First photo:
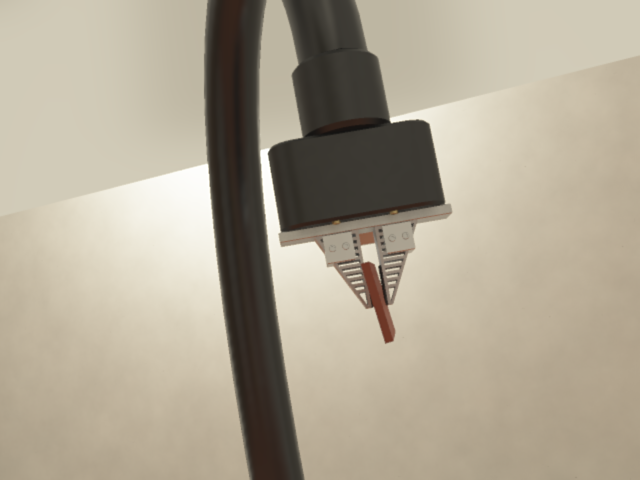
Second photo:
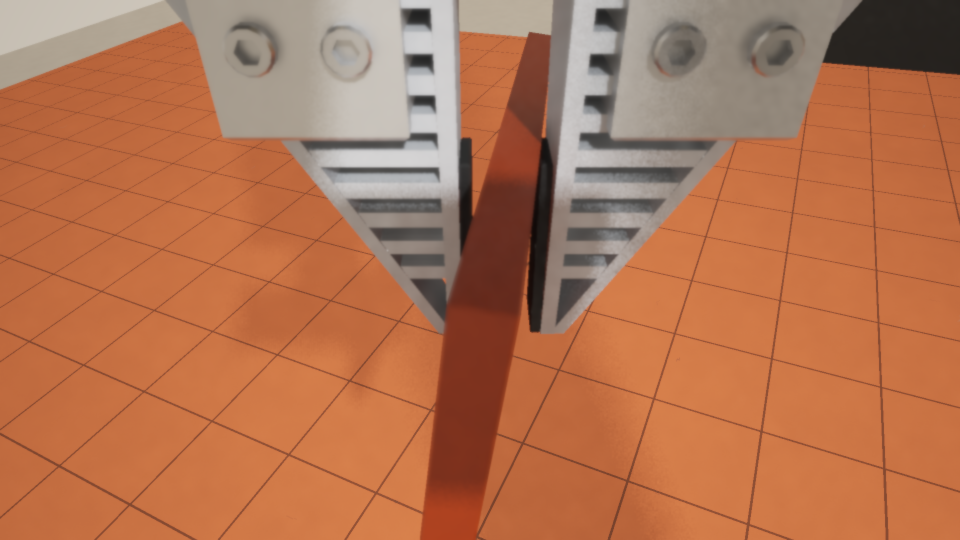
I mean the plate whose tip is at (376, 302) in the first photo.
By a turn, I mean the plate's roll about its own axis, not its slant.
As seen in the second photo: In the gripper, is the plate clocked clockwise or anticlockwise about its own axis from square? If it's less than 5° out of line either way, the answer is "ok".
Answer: clockwise
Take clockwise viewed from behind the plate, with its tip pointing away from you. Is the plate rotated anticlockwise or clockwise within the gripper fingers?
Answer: clockwise
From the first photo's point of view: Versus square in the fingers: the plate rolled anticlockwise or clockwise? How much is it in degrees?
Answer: 7° anticlockwise
